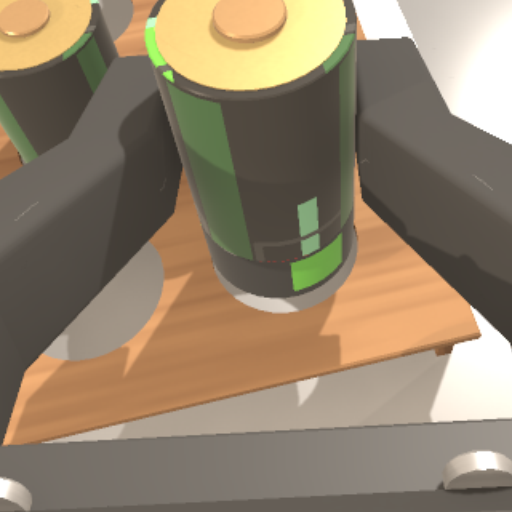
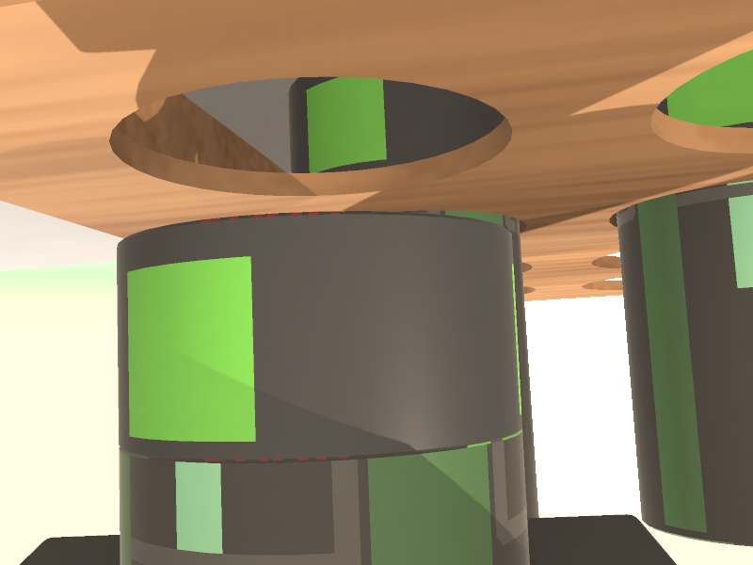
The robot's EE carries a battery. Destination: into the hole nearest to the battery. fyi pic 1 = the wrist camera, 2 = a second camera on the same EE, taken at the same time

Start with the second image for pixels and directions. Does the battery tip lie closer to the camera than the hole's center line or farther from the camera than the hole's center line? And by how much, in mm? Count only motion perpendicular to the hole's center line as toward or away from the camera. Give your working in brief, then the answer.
The second image: leading end at (318, 241), hole at (315, 150)
The first image: leading end at (280, 232), hole at (284, 243)
Let g be the gap along the axis, d the offset away from the second image's camera, and s the offset to the right in the second image
s ≈ 0.0 mm
In the second image it looks 6.1 mm out along the axis: 0.96 g + 0.28 d = 6.1
In the first image it looks 2.0 mm out along the axis: 0.48 g + 0.86 d + 0.19 s = 2.0
Solving: g = 6.8 mm, d = -1.5 mm
=> 1.5 mm closer
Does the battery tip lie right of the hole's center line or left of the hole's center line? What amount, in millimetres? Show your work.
Leading end at (318, 241), hole at (315, 150)
Gap along the axis ≈ 6.8 mm
Pushed straight in, it lands at (314, 144)
Its miss has a component of 0.4 px left
Scale that way ≈ 14.36 px/mm
Offset = 0.4 / 14.36 = 0.0 mm
=> 0.0 mm
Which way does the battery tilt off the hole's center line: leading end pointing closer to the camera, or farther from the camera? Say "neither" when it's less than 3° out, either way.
neither
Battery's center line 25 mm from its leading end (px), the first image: (268, 145)
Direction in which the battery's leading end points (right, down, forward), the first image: [0.05, 0.61, 0.79]
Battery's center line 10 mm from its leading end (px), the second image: (322, 390)
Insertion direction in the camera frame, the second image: [-0.05, -0.99, 0.12]
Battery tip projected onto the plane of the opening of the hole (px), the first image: (283, 250)
